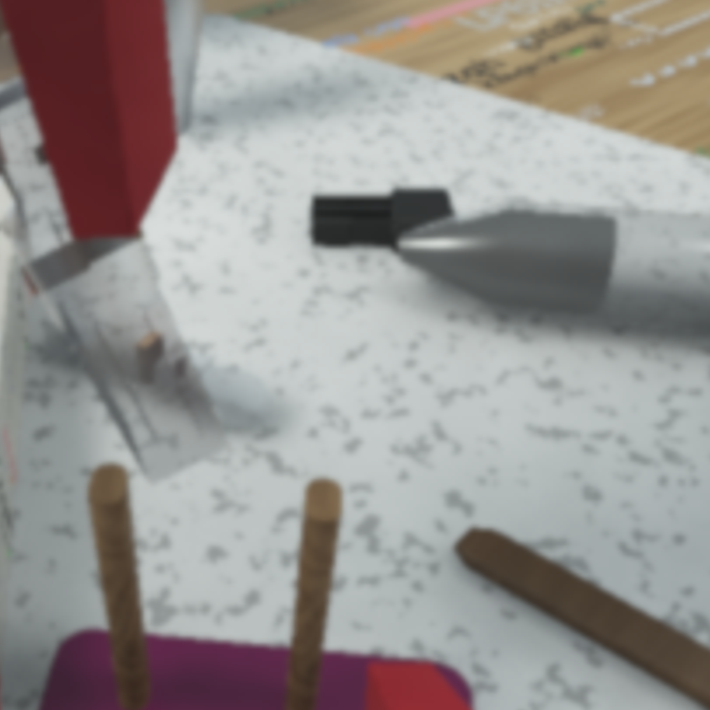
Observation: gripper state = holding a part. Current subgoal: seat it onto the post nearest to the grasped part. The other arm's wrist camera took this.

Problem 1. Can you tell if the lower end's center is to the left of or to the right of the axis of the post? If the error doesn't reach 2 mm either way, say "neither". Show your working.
Lower end at [179, 436], post at [107, 482]
Gap along the axis ≈ 7.7 mm
Pushed straight on, it lands at [181, 483]
Its miss has a component of 73.4 px right
Scale that way ≈ 8.01 px/mm
Offset = 73.4 / 8.01 = 9.2 mm
Answer: right
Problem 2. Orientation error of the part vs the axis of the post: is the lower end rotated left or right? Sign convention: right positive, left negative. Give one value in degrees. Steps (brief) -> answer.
Lower end at [179, 436]
30 mm back along its center line: [64, 212]
If it were straight, that would be at [167, 196]
The difference has a component of 104.4 px left
At about 10.49 px/mm, that's 104.4 / 10.49 = 10.0 mm
Its top leans asin(10.0 / 30) = 19° that way, so its lower end points right
Answer: 19
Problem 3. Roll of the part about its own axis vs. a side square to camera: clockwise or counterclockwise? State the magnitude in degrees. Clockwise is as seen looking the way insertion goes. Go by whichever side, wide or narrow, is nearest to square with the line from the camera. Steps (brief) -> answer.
Across its lower end, its midline runs from [139, 455] to [218, 417]
Square to the camera, that would run from [140, 456] to [218, 415]
So it's rolled about 3° clockwise
Answer: 3° clockwise
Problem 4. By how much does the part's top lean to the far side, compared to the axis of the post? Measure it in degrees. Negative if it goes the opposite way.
4
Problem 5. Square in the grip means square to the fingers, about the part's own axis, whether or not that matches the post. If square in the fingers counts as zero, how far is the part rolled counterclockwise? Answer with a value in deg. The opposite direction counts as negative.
29
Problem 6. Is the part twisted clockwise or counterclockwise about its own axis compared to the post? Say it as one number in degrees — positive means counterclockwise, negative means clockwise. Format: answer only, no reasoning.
23
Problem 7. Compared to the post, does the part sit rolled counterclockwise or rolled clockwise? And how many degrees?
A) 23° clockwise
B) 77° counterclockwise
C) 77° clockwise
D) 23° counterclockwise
D
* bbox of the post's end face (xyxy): [86, 462, 128, 503]
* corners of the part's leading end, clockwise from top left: [129, 425], [205, 388], [233, 448], [150, 487]
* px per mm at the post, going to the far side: 5.5
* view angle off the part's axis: 54°
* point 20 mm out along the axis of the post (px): [90, 351]
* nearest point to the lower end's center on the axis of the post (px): [101, 435]
